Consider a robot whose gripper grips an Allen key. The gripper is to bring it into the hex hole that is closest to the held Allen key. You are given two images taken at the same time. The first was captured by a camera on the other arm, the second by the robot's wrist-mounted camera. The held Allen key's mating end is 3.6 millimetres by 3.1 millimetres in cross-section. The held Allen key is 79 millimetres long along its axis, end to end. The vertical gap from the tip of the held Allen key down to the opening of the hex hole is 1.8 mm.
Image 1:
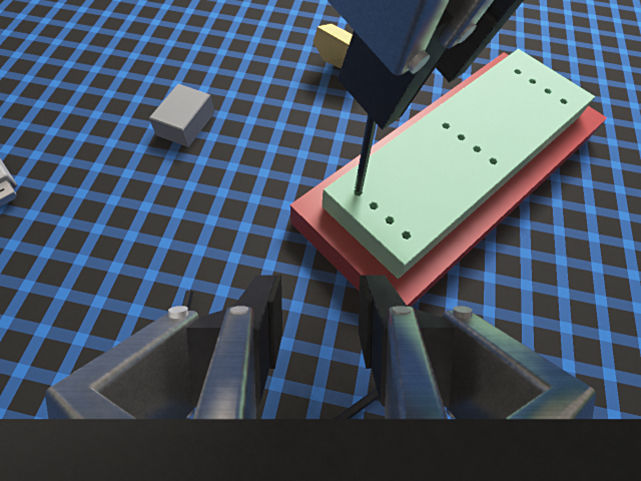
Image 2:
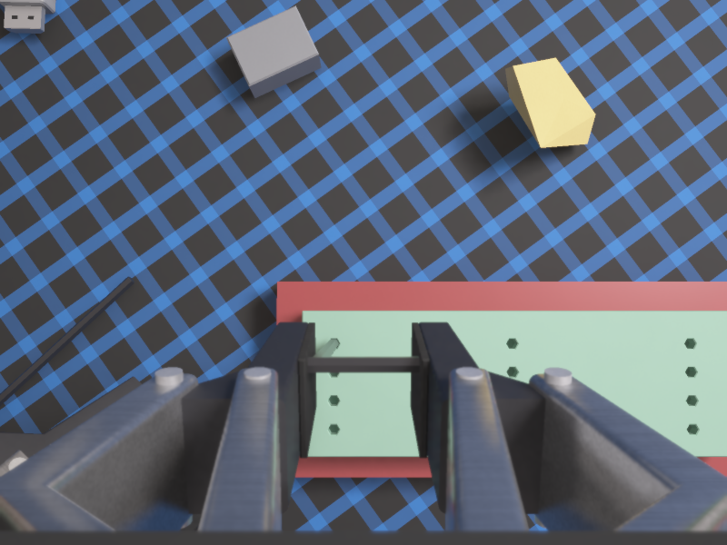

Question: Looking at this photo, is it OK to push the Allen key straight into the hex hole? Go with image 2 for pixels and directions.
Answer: Yes. It's lined up and straight, so push it straight in.
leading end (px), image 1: [358, 189]
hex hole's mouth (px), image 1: [358, 192]
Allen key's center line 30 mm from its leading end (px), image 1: [367, 141]
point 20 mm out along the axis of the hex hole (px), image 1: [364, 162]
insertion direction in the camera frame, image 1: [-0.04, 0.48, 0.88]
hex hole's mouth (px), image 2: [333, 343]
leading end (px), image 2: [333, 343]
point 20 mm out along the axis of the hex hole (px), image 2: [330, 347]
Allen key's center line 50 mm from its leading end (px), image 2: [324, 354]
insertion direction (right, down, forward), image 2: [0.00, 0.05, 1.00]
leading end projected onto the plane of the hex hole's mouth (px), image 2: [333, 343]
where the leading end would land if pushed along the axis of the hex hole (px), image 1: [357, 191]
